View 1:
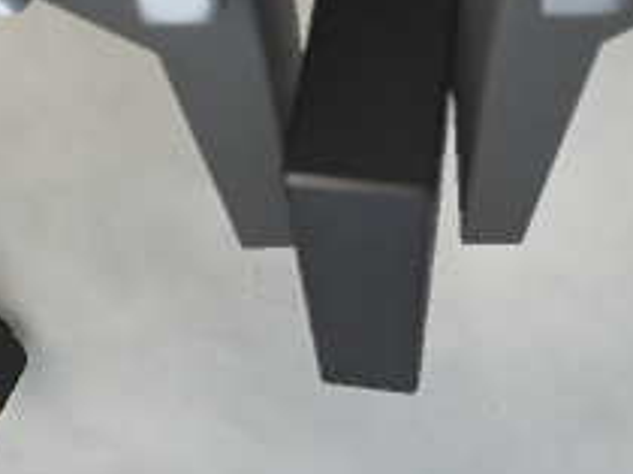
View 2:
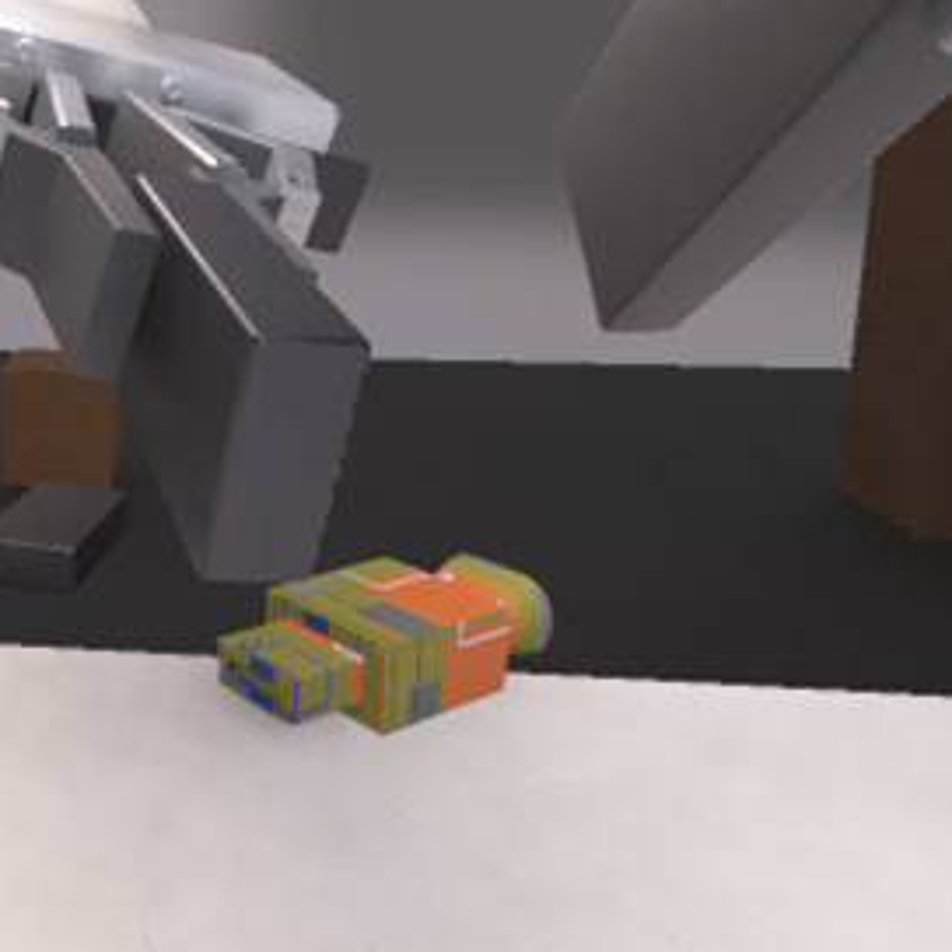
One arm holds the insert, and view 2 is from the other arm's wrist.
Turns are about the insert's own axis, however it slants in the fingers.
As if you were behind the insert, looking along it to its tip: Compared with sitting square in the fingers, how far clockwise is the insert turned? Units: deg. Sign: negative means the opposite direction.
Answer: 8
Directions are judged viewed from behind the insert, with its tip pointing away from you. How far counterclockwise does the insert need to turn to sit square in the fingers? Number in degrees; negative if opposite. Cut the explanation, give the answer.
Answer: 8
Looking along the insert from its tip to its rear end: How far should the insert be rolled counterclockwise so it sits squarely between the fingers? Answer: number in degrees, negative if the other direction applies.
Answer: -8
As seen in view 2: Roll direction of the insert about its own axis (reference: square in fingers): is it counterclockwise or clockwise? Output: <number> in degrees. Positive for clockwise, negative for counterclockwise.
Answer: -8
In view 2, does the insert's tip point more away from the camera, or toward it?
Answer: toward
